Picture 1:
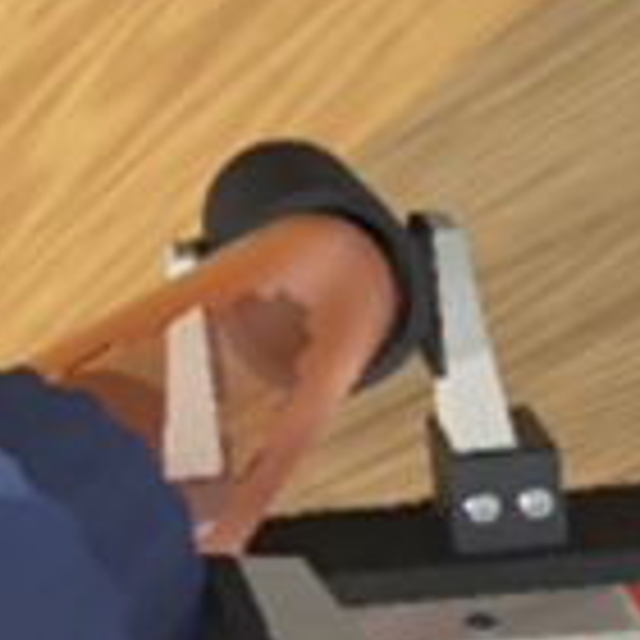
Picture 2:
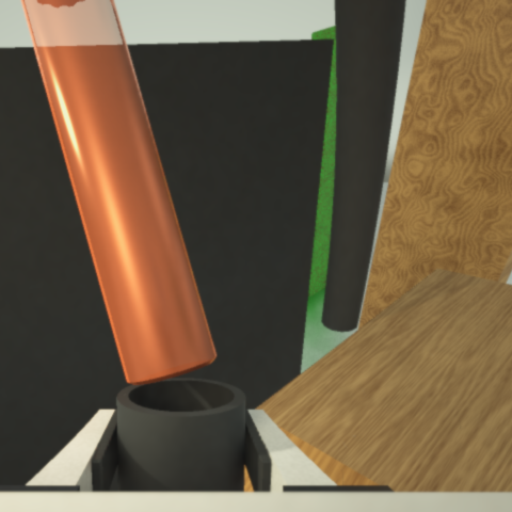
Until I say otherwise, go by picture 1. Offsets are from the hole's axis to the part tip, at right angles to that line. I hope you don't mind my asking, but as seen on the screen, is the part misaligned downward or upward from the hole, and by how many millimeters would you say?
Upward, 1.5 mm
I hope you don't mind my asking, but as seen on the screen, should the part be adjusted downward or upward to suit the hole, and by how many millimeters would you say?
Downward, 1.5 mm
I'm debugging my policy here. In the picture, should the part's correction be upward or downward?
Downward
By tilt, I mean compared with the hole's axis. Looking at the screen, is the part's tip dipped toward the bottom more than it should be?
Yes
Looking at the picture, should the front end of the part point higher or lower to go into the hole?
higher
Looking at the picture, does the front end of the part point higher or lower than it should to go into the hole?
lower
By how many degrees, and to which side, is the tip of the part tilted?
17° to the right
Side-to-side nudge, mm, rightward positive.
2.3 mm
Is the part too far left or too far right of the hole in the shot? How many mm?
Left, 2.3 mm
